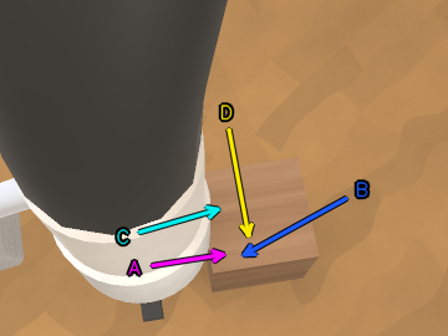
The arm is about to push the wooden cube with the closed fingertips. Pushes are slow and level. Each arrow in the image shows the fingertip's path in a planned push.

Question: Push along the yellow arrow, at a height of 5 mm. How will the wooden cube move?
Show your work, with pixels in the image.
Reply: The push goes from [229, 129] to [248, 235].
In the image, it goes mostly down.
The center of mass is at [252, 228]. Projected to the push's height, it's at [249, 239].
The push's line passes through the center of mass.
Pushing down, through the center of mass, slides it with almost no turn.
Answer: It slides along with almost no turn.
